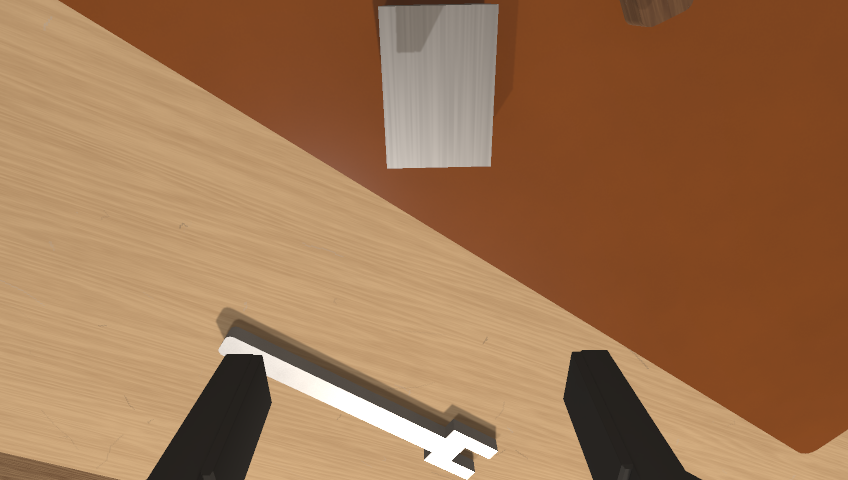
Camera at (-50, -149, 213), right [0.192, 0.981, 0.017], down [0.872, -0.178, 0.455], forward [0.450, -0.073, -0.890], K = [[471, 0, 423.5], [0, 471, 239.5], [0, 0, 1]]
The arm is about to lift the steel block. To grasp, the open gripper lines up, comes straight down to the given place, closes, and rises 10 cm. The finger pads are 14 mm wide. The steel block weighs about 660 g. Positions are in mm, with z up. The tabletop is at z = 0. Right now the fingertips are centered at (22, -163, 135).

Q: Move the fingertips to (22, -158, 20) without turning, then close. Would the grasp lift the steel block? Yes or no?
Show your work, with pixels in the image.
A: Open fingertips: (353, 186) and (503, 185)
Their height above the table: 20 mm
Way in: clear.
Between the pads: nothing. They close 7 mm to the side of it.
Answer: No

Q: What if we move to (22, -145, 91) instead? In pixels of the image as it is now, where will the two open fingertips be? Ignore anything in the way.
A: (367, 262) and (584, 261)

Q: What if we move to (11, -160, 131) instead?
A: (269, 323) and (573, 320)

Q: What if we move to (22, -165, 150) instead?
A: (237, 434) and (578, 430)

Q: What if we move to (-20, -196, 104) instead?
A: (113, 179) and (382, 177)
